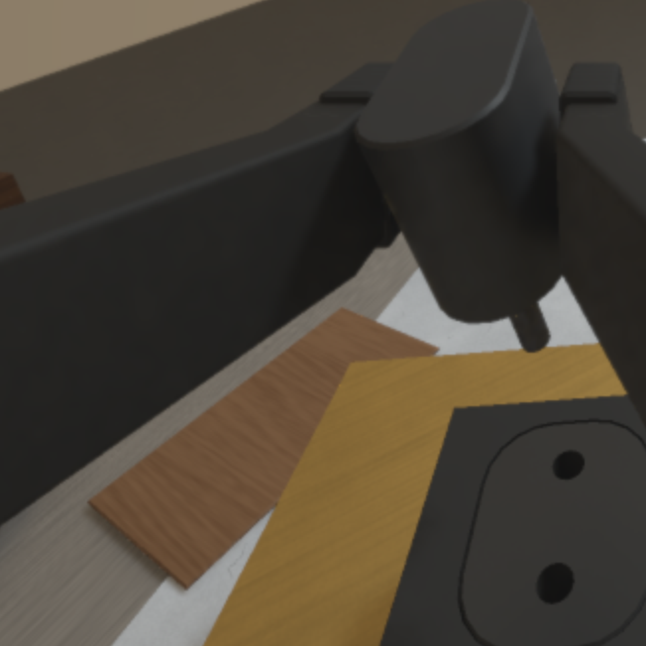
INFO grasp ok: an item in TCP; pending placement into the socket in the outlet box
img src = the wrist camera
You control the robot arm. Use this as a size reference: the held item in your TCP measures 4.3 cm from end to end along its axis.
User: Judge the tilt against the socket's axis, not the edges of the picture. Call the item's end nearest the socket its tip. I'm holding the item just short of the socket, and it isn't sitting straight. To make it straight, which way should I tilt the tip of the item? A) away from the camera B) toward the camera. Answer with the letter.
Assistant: B

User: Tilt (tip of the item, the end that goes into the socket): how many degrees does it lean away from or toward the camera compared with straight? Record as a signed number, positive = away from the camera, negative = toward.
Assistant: 4.9°

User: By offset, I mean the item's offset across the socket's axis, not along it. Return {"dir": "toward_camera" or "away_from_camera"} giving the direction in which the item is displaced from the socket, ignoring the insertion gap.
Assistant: {"dir": "away_from_camera"}

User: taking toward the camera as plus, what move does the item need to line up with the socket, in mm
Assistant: +10.3 mm

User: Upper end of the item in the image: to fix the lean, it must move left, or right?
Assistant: right

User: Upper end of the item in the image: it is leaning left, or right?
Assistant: left

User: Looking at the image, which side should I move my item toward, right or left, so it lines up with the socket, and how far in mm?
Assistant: Left, 3.7 mm
